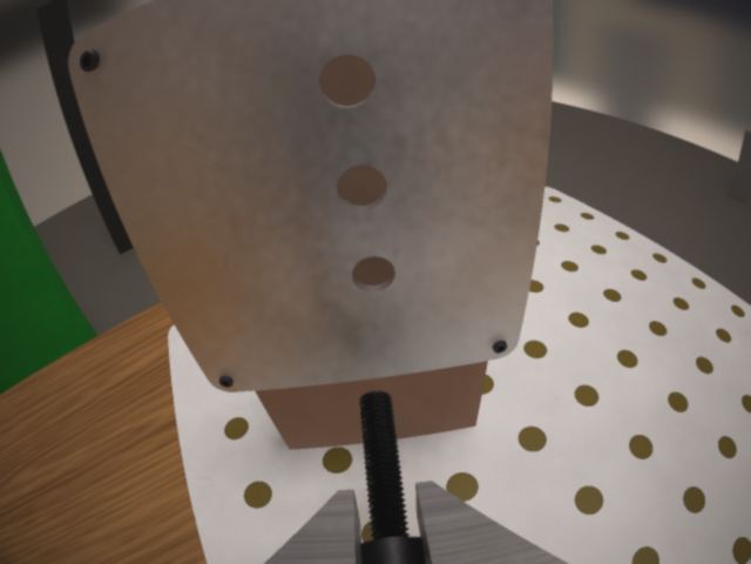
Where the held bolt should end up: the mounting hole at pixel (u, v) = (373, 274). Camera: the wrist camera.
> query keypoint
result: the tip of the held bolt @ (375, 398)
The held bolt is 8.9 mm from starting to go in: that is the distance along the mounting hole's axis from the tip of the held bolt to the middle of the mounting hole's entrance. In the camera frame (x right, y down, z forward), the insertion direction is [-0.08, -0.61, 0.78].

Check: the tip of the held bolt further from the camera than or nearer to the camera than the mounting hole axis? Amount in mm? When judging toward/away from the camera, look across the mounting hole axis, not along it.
further, 30.0 mm
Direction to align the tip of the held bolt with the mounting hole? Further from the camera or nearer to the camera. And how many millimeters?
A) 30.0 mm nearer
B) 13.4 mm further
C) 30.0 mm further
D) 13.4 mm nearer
A
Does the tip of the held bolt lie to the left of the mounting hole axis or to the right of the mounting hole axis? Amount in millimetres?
left, 2.6 mm
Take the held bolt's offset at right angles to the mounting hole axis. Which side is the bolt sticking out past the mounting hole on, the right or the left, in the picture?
left
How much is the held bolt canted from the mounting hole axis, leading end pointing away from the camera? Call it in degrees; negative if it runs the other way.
-5
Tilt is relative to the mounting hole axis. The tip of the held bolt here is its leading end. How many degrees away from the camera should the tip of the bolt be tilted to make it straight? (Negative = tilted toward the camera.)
5°
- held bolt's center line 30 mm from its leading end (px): (388, 520)
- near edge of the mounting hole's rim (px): (371, 256)
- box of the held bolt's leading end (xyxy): [359, 390, 391, 405]
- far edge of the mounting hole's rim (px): (375, 291)
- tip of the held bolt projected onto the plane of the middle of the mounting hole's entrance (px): (372, 370)
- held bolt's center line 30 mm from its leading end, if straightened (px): (387, 517)
